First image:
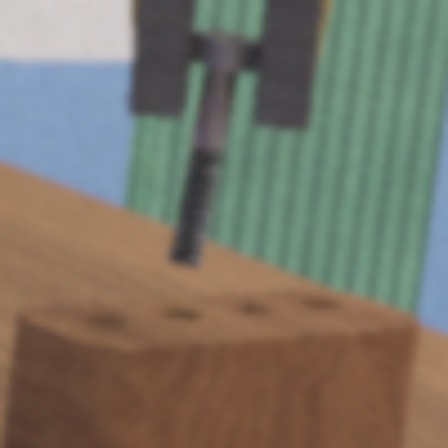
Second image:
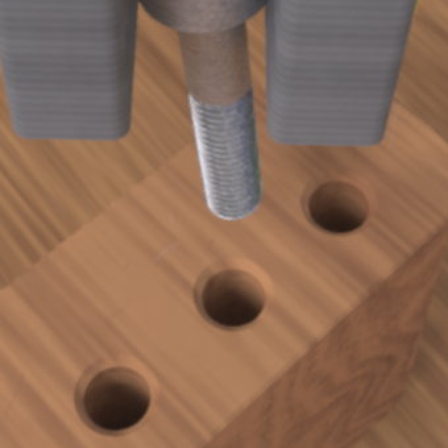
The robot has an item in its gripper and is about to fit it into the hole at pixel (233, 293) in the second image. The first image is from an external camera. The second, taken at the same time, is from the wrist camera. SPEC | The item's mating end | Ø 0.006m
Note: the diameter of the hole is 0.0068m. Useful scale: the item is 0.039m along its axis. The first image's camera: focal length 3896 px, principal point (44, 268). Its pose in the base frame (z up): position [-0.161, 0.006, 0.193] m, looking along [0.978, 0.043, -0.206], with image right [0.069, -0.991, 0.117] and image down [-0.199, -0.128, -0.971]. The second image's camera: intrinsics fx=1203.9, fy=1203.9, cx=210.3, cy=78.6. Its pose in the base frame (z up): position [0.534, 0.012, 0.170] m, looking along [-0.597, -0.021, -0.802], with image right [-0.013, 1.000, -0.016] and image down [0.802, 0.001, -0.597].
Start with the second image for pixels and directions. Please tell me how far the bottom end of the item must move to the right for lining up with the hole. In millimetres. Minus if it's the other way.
0.0

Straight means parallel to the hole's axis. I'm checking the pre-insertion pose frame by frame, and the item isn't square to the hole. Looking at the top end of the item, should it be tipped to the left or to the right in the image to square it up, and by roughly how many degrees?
To the right, about 4°

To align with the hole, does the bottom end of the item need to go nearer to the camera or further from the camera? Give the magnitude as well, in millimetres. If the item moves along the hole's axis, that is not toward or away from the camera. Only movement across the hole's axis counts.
Nearer, 6.1 mm
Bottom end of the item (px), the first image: (183, 263)
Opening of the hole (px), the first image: (177, 312)
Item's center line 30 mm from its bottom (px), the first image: (218, 87)
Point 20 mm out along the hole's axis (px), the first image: (192, 196)
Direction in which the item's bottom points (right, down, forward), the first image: [-0.18, 0.96, 0.21]
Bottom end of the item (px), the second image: (233, 196)
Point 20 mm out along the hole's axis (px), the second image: (233, 195)
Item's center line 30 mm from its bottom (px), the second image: (209, 8)
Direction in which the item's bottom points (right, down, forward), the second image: [0.08, 0.60, 0.80]
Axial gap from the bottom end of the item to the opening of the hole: 9.8 mm
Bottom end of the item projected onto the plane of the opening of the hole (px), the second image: (233, 243)
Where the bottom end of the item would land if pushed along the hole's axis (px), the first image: (176, 320)
